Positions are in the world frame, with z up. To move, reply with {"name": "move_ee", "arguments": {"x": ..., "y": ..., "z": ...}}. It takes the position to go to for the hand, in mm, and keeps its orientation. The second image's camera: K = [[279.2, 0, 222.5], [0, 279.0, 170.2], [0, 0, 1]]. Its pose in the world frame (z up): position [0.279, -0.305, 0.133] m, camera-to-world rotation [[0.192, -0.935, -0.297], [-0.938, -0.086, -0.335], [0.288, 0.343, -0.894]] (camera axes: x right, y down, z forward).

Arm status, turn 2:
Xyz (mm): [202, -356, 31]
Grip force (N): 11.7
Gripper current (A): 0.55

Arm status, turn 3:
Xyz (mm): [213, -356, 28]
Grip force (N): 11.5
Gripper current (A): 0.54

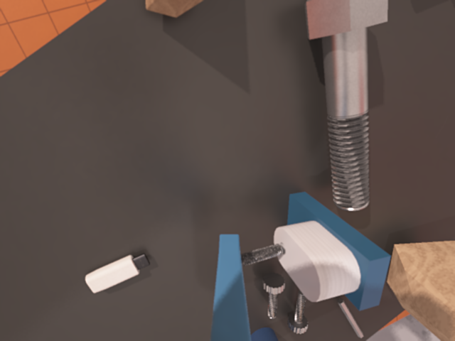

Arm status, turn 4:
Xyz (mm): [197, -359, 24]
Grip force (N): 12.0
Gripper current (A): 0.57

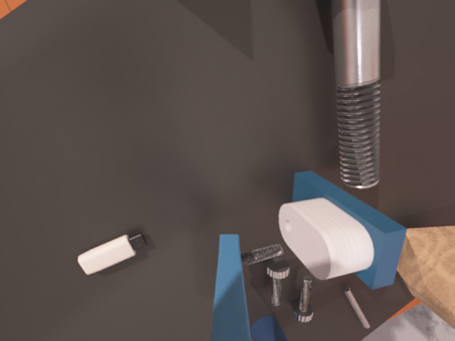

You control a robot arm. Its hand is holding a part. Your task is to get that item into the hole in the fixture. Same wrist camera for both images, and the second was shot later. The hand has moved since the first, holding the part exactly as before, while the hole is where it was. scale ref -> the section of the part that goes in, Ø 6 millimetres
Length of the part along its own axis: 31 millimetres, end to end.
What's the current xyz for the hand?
[197, -359, 24]

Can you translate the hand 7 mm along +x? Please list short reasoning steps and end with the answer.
Now at [197, -359, 24]
Move by [7, 0, 0]
x: 197 + 7 = 204
y: -359 + 0 = -359
z: 24 + 0 = 24
Answer: {"name": "move_ee", "arguments": {"x": 204, "y": -359, "z": 24}}

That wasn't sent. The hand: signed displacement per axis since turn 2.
[-5, -3, -7]
